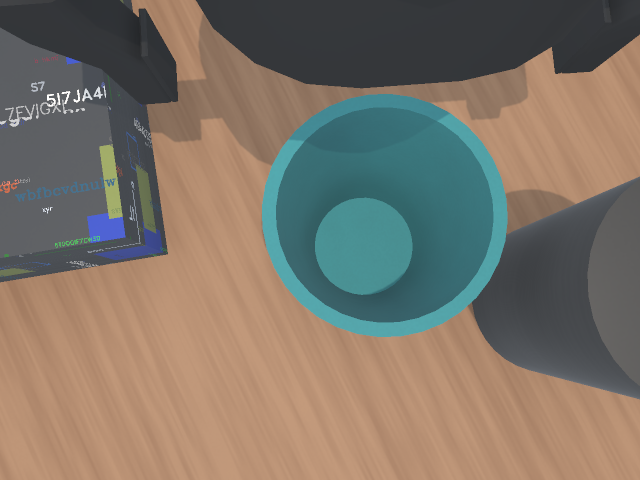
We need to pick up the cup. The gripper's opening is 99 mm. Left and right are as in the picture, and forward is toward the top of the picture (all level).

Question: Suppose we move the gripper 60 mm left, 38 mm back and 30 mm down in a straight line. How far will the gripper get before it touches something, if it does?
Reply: About 33 mm
